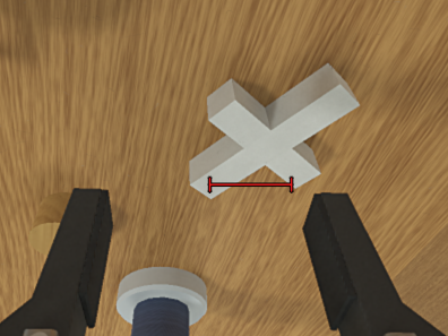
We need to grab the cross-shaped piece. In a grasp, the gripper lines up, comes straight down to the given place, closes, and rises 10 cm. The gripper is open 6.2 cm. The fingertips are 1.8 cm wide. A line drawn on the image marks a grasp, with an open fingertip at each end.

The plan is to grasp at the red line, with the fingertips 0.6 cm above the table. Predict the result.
A finger hits the cross-shaped piece on the way in.
